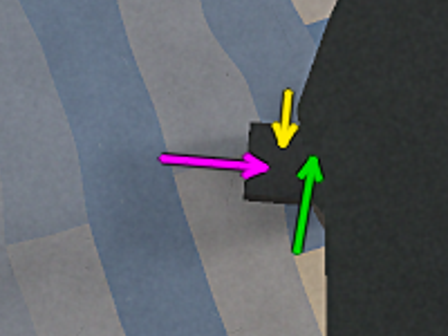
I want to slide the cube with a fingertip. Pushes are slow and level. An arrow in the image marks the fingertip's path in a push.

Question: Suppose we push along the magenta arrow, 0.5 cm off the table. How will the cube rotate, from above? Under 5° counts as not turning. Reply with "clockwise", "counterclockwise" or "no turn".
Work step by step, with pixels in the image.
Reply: The push goes from (162, 158) to (264, 167).
In the image, it goes mostly right.
The center of mass is at (281, 165).
The push's line passes through the center of mass.
Pushing right, through the center of mass, slides it with almost no turn.
Answer: no turn
